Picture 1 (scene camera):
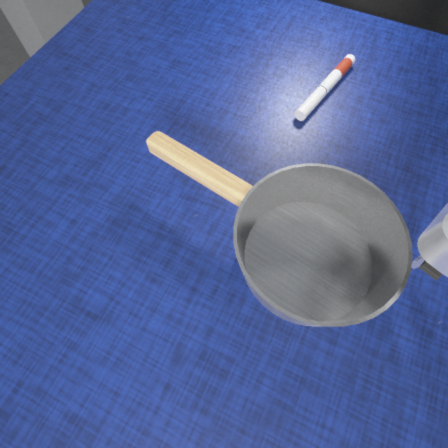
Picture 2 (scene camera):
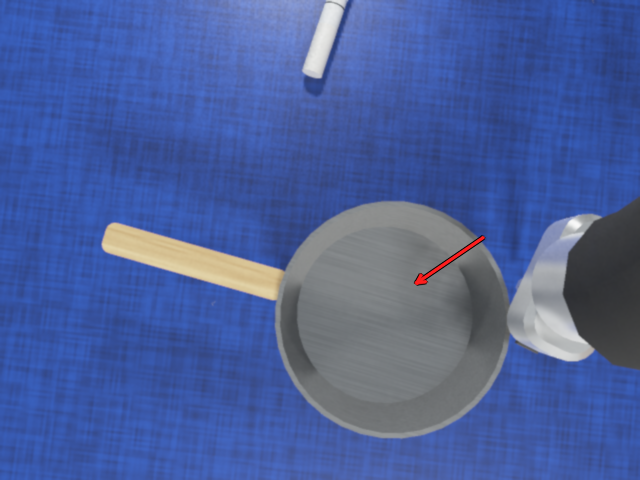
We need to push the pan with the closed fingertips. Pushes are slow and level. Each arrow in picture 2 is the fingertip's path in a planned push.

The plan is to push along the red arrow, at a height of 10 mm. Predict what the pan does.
It slides along with almost no turn.

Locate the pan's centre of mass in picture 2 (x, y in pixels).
[377, 312]
